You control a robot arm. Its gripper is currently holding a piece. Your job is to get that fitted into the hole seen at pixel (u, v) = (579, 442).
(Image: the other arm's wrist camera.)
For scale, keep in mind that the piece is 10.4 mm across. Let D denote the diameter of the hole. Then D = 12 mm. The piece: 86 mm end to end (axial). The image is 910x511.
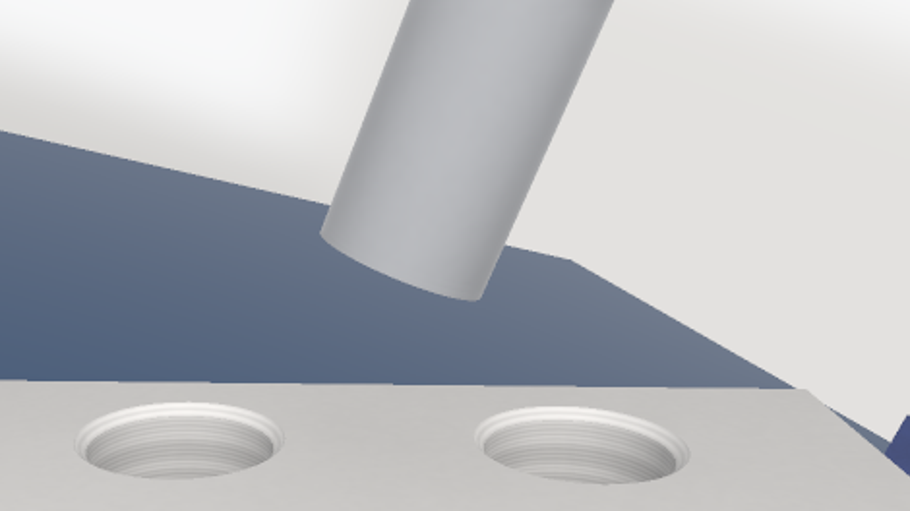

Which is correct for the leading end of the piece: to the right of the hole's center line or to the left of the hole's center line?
left
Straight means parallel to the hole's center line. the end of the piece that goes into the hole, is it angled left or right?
left
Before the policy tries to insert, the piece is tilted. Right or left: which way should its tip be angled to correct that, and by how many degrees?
Right, 20 degrees
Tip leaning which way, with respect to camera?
Toward the camera.
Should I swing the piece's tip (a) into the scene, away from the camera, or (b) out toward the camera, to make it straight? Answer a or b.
a
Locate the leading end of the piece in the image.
(400, 263)
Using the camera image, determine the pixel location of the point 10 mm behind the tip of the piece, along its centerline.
(468, 100)
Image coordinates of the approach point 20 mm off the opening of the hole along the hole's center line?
(616, 115)
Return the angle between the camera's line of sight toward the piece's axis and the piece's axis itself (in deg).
80 deg
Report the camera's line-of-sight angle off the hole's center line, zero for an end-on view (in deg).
69 deg
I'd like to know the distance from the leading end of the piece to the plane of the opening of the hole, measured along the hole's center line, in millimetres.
11.3 mm
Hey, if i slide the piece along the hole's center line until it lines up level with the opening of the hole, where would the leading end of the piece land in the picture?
(392, 439)
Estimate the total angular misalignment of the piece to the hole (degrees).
20 deg
